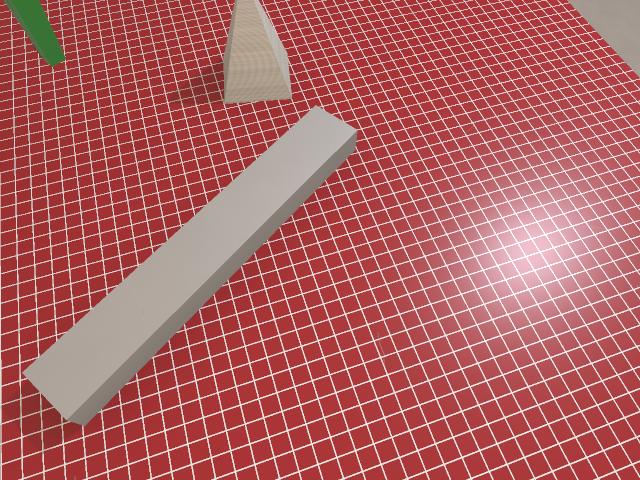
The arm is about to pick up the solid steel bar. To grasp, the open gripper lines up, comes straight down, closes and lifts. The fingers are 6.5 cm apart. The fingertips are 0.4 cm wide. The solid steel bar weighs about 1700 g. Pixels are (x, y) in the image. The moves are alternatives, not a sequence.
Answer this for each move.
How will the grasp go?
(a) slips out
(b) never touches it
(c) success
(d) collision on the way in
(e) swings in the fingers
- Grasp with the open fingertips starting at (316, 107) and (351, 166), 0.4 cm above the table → a
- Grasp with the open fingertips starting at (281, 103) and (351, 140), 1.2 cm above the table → d
